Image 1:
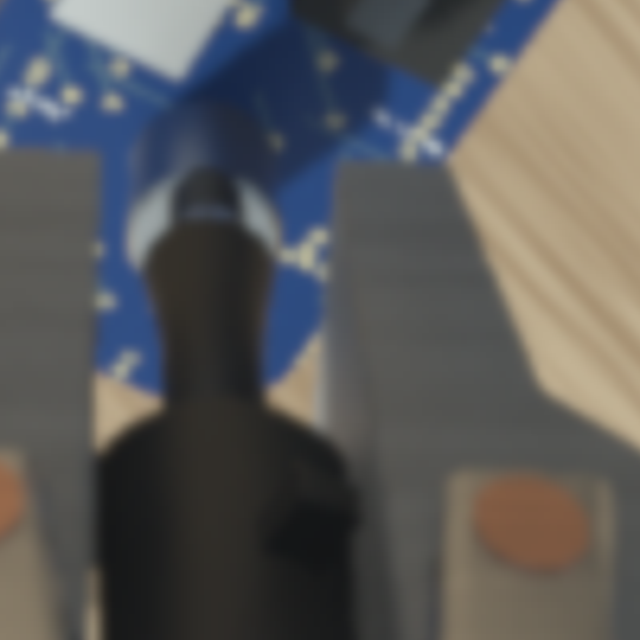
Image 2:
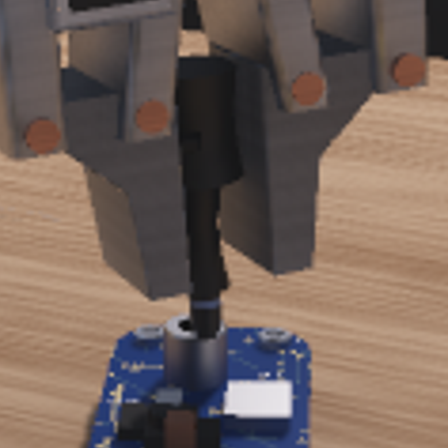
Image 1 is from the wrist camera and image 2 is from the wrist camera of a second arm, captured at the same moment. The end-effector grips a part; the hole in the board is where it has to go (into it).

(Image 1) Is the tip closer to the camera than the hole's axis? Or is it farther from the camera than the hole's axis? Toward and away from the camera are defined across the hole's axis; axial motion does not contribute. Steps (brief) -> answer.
Image 1: tip at (205, 184), hole at (204, 242)
Image 2: tip at (207, 334), hole at (195, 325)
Let g be the gap along the axis, d the offset away from image 1's camera, and s the offset to the right in image 1
s ≈ 0.1 mm
In image 1 it looks -3.3 mm out along the axis: 0.58 g + 0.81 d = -3.3
In image 2 it looks -1.4 mm out along the axis: 0.91 g + 0.38 d - 0.18 s = -1.4
Solving: g = 0.3 mm, d = -4.3 mm
Final answer: closer
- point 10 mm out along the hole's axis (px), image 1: (203, 350)
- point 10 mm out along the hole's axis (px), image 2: (194, 262)
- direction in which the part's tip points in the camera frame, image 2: [0.10, 0.94, 0.31]
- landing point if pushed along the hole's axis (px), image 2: (207, 336)
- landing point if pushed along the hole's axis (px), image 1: (205, 182)
